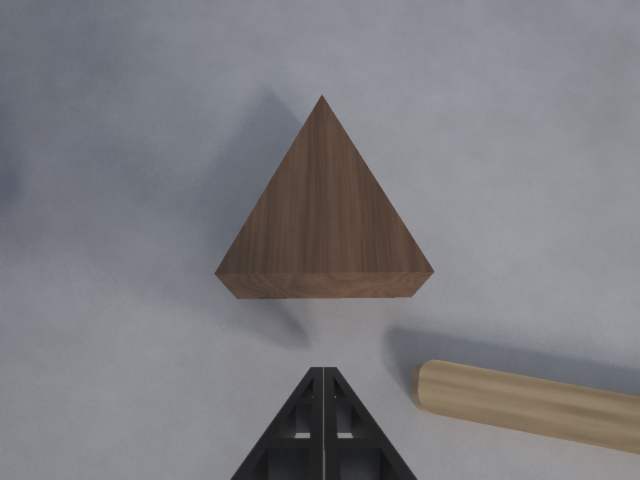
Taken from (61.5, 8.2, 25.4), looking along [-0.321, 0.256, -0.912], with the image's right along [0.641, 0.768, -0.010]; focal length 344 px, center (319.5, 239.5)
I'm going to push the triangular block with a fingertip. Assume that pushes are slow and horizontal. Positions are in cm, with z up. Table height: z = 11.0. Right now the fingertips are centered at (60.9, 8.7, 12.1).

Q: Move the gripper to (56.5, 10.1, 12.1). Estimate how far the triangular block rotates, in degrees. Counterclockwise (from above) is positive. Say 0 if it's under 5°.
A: -16

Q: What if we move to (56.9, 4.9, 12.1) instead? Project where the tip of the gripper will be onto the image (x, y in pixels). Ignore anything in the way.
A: (175, 355)

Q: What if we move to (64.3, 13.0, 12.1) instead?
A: (475, 368)
